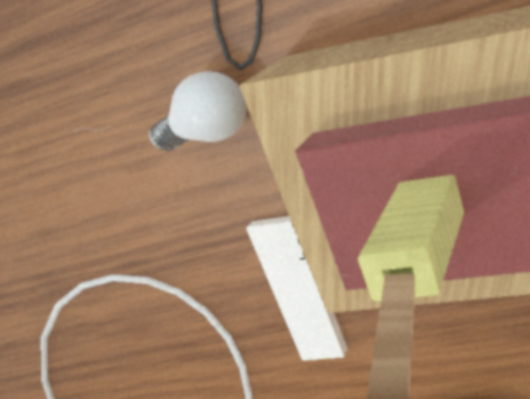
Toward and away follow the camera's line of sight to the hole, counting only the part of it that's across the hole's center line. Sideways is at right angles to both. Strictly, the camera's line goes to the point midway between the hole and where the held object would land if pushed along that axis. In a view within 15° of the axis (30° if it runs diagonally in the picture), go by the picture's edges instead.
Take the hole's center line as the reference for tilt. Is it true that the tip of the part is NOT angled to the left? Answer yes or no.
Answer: no
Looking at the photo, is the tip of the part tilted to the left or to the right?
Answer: To the left.
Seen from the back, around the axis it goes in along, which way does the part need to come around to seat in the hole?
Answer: Counterclockwise
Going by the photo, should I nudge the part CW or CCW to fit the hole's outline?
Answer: Nudge it 13° CCW.
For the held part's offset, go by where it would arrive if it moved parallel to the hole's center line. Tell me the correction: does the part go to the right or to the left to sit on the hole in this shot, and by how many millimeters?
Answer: To the left, 0.7 millimeters
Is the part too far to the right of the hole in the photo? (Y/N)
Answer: Y
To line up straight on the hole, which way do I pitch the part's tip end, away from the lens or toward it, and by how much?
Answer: Toward the lens, 7°
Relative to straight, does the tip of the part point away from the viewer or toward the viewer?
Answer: away
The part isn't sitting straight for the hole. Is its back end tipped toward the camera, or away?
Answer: Toward
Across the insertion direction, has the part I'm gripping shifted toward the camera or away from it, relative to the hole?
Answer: It has shifted toward the camera.
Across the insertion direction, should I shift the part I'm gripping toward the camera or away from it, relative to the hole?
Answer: I should shift it away from the camera.
